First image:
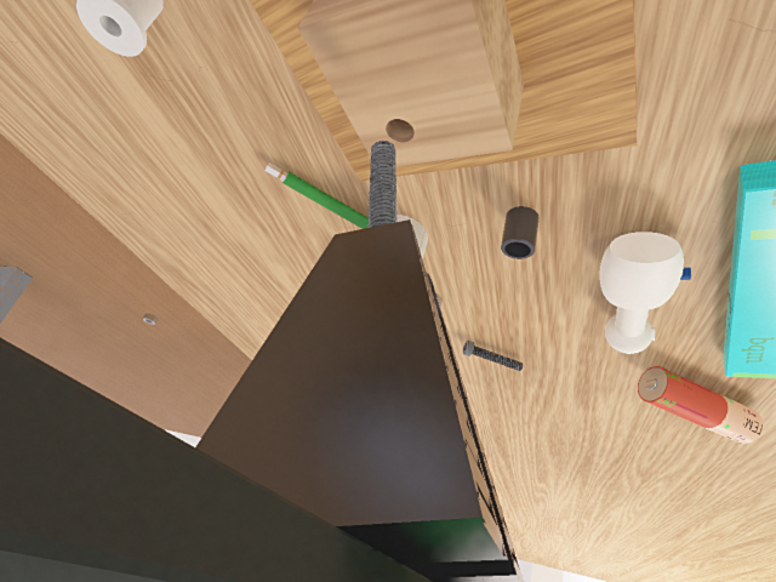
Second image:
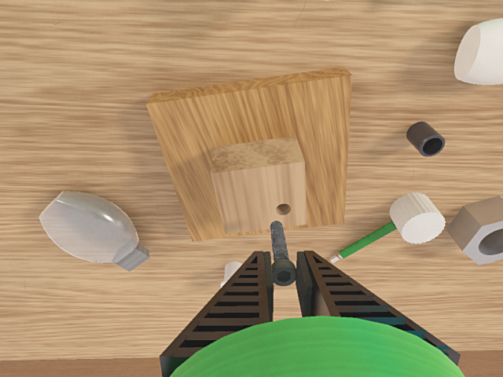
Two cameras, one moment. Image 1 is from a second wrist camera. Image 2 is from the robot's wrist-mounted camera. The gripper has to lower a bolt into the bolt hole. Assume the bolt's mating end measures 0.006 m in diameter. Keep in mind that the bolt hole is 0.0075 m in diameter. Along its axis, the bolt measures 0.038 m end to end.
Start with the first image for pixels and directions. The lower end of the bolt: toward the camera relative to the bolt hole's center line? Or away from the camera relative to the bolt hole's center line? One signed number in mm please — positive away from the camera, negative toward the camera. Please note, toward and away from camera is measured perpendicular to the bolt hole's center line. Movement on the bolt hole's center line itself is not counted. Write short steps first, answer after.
The first image: tip at [383, 150], bolt hole at [399, 130]
The second image: tip at [276, 226], bolt hole at [283, 209]
Let g be the gap along the axis, d the offset away from the first image's camera, and s the offset to the right in the first image
s ≈ -2.3 mm
In the first image it looks 5.3 mm out along the axis: 0.69 g + 0.72 d + 0.01 s = 5.3
In the second image it looks -4.5 mm across the axis (right is positive): 0.74 d + 0.67 s = -4.5
Solving: g = 11.9 mm, d = -4.0 mm
Final answer: -4.0
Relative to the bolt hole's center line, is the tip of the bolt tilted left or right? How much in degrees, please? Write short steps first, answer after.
Tip at [383, 150]
20 mm back along its center line: [382, 211]
If it were straight, that would be at [360, 216]
The difference has a component of 19.7 px right
At about 4.74 px/mm, that's 19.7 / 4.74 = 4.2 mm
Its rear end leans asin(4.2 / 20) = 12° that way, so its tip points left
Final answer: left, 12°
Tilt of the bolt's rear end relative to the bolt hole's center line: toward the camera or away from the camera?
toward
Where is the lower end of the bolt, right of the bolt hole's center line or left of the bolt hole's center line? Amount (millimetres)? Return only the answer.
left, 2.3 mm
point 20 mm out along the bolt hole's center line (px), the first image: [380, 189]
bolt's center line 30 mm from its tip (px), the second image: [281, 263]
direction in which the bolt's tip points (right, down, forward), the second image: [0.00, -0.35, 0.94]
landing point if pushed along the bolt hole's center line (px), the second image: [273, 209]
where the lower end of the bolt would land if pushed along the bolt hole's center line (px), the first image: [395, 115]
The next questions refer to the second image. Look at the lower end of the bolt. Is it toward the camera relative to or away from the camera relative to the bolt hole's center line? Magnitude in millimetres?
toward, 0.9 mm
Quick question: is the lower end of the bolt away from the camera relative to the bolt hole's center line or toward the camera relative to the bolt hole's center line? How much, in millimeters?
toward, 0.9 mm
